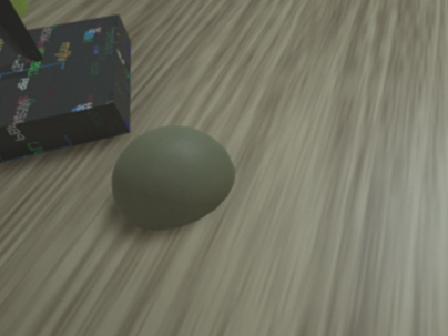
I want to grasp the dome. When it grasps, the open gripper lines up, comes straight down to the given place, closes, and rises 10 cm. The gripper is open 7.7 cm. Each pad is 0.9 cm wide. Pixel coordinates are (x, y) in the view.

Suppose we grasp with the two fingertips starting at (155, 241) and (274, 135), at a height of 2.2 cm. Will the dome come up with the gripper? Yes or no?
No
